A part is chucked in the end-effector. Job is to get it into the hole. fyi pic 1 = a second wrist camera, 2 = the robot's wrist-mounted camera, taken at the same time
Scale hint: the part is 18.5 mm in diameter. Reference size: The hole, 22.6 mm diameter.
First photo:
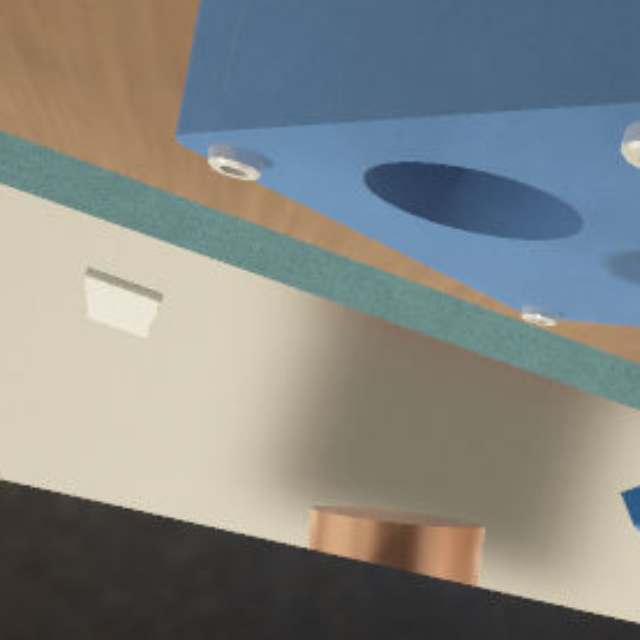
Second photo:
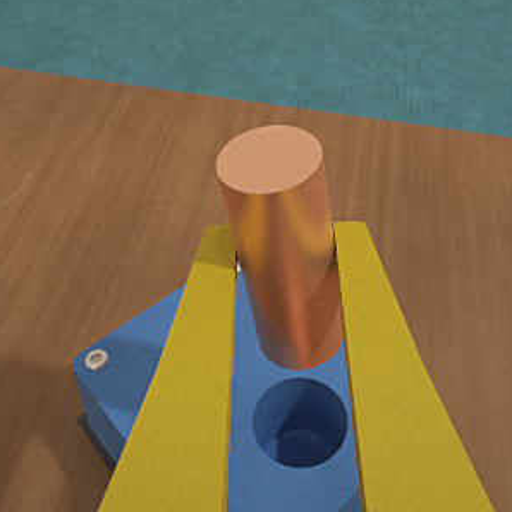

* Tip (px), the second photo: (301, 330)
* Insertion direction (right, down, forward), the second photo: [0.01, 0.84, 0.55]

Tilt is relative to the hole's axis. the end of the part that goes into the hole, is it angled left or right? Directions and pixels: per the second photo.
right

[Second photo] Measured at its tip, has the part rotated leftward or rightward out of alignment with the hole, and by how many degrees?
Rightward, 7°
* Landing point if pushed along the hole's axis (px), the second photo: (301, 419)
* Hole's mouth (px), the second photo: (300, 420)
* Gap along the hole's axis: 32 mm
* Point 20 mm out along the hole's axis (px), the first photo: (427, 401)
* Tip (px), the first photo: (398, 516)
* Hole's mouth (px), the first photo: (472, 204)
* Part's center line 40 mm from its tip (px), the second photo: (274, 187)
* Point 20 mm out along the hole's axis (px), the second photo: (300, 367)

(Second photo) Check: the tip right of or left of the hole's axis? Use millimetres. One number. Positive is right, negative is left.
0

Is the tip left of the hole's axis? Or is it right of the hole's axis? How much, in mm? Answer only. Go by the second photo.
0 mm
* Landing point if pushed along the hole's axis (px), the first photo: (469, 204)
